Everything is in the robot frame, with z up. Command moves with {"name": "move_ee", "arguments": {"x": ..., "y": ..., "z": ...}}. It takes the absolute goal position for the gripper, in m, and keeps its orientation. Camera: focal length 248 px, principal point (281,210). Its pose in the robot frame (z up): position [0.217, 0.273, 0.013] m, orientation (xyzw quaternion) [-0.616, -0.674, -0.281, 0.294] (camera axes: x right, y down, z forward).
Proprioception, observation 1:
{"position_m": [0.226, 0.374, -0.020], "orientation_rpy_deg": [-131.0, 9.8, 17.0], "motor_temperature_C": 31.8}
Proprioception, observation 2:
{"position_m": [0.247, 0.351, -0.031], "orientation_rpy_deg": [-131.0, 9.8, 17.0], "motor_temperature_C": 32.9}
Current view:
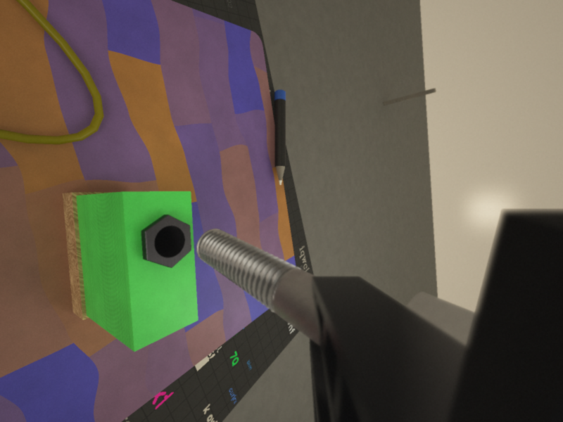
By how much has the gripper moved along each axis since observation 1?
[0.021, -0.023, -0.011]

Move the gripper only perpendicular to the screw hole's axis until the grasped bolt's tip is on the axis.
{"name": "move_ee", "arguments": {"x": 0.249, "y": 0.352, "z": -0.031}}
